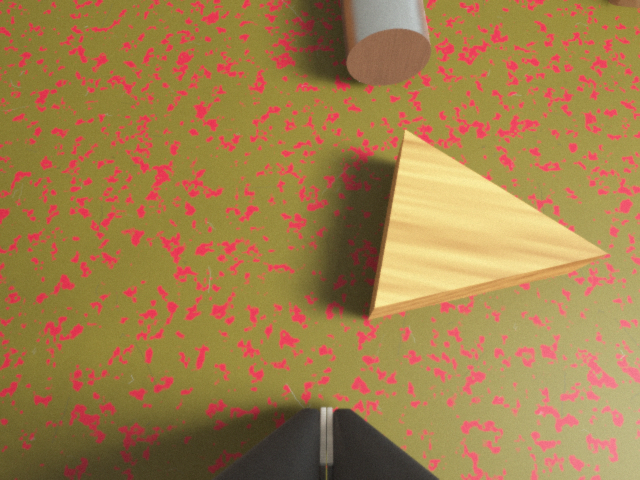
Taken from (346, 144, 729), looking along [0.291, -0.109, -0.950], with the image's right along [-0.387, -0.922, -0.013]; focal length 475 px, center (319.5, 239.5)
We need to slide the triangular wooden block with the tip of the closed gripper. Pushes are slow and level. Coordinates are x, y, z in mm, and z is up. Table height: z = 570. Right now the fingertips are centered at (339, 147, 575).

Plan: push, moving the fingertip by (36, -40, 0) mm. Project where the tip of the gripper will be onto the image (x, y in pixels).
(396, 267)

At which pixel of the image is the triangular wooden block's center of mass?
(452, 238)

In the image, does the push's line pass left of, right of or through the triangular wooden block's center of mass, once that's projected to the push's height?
Left of it

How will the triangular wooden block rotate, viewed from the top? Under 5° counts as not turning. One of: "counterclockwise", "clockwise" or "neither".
clockwise

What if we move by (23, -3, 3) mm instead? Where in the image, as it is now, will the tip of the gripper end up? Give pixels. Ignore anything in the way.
(305, 347)
